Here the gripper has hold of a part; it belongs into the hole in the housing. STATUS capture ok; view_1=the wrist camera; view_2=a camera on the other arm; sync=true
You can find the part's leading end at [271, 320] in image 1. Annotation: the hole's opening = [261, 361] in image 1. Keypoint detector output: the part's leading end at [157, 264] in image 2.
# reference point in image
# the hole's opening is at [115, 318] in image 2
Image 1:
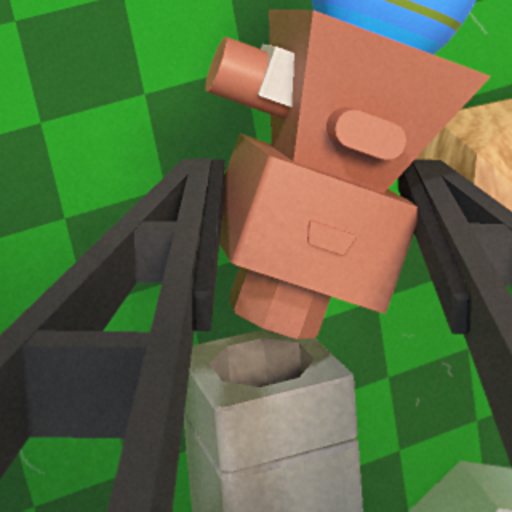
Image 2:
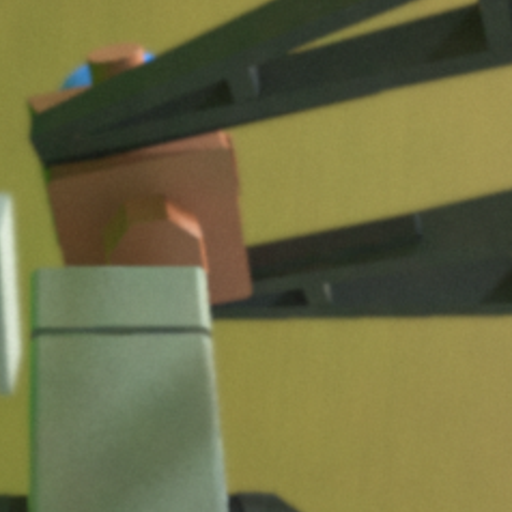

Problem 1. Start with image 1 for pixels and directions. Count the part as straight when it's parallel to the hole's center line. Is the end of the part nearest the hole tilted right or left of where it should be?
left
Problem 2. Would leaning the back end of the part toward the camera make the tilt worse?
No
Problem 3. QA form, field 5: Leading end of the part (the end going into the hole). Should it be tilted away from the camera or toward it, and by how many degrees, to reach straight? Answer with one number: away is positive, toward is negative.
10°
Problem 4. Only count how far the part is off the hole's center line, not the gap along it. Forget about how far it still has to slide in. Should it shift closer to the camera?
No
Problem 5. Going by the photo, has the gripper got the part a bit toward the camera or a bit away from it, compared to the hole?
A bit toward the camera, 4.8 mm.
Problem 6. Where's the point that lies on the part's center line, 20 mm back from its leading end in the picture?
[323, 172]
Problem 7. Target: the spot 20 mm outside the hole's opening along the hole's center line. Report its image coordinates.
[250, 218]
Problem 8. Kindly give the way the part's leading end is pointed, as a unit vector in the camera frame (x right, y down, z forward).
[-0.34, 0.94, -0.03]
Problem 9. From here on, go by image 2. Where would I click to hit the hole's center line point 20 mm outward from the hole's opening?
[110, 188]
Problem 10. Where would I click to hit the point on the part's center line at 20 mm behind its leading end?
[142, 202]
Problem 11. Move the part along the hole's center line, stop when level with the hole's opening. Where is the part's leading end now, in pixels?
[160, 318]
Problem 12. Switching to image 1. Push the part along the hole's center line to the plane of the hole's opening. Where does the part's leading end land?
[275, 377]
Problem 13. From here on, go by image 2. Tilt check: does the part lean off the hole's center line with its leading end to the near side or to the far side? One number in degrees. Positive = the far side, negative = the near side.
-26
